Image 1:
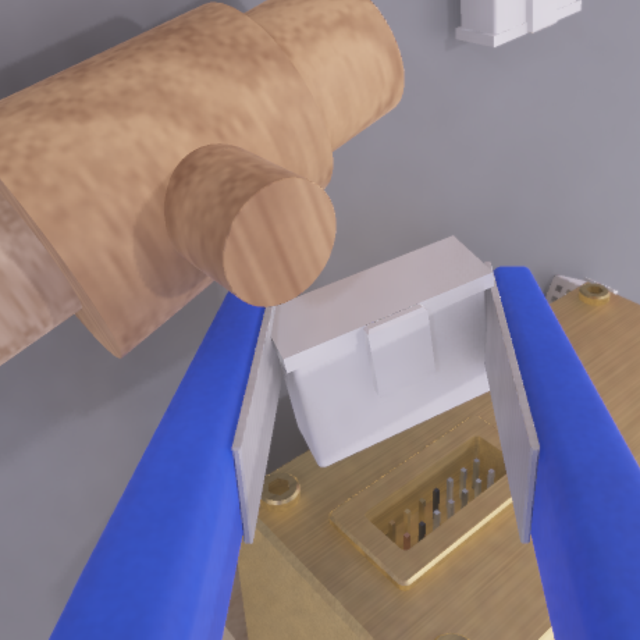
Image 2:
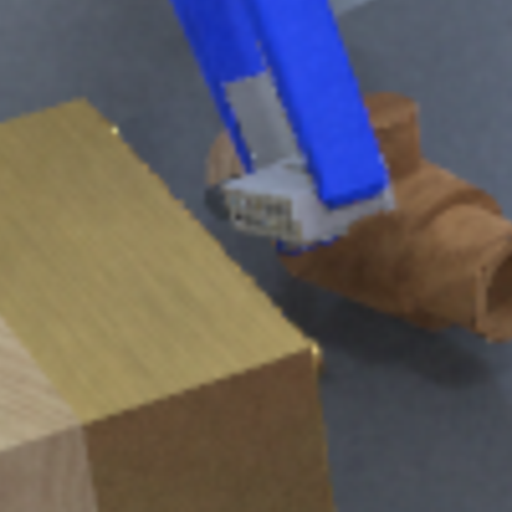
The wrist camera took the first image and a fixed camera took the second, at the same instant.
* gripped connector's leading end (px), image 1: (395, 406)
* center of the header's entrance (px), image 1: (443, 488)
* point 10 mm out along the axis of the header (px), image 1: (445, 435)
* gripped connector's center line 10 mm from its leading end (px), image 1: (385, 348)
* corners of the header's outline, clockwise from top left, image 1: (362, 514), (476, 434), (519, 463), (405, 552)
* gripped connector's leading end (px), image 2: (261, 214)
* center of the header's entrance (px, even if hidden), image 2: (167, 281)
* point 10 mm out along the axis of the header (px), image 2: (223, 263)
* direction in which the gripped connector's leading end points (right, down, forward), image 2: [-0.79, 0.36, -0.49]
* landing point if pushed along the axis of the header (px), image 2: (143, 252)
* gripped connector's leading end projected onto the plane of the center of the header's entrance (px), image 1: (395, 527)
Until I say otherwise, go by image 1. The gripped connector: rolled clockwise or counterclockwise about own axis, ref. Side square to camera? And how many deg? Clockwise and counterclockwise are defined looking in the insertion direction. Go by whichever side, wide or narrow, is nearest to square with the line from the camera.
18.9 deg counterclockwise
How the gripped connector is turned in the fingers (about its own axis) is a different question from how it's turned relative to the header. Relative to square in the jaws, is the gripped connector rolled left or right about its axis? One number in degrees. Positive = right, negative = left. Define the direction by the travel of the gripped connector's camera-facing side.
+25.3
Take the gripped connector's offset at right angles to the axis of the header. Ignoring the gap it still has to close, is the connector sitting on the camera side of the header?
Yes
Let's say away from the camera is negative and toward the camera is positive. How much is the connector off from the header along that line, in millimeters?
+7.6 mm
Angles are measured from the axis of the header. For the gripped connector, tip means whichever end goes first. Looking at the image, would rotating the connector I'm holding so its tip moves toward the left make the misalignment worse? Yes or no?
No
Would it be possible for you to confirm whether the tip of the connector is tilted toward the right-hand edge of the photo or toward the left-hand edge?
It is tilted toward the right-hand edge.
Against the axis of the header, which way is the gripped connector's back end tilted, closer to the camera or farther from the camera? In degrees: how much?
7.0 deg closer
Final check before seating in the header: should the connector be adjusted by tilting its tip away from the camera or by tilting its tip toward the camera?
It should be adjusted by tilting its tip 7.0° toward the camera.
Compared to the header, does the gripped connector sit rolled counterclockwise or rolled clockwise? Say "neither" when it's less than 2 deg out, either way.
clockwise
